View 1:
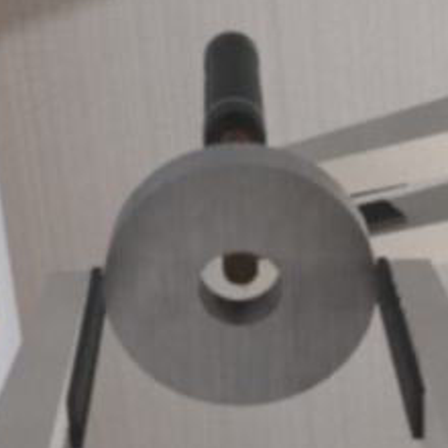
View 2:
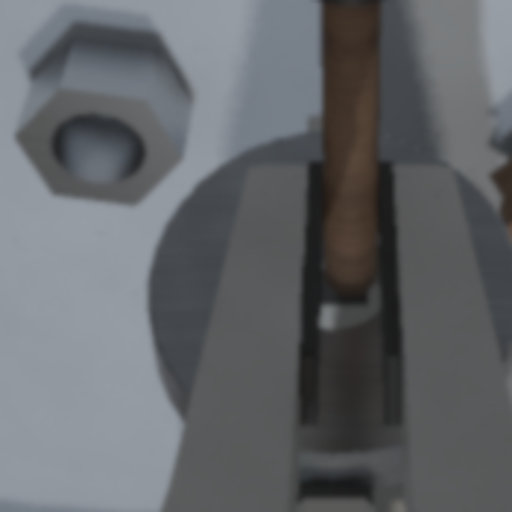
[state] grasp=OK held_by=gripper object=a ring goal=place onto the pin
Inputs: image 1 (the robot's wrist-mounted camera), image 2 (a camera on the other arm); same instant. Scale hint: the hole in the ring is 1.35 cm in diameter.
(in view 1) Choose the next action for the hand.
It's lined up and straight, so push it straight on.
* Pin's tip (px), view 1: (240,271)
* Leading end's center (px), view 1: (239,263)
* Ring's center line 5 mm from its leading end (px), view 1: (239,279)
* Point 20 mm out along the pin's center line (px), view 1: (243,342)
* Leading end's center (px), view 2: (334,277)
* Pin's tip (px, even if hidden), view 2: (350,276)
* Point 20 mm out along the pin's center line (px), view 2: (350,371)
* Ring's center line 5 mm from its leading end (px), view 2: (335,302)
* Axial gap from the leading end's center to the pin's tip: 0.0005 m
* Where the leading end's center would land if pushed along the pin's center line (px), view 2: (334,275)
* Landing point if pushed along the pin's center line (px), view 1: (239,261)
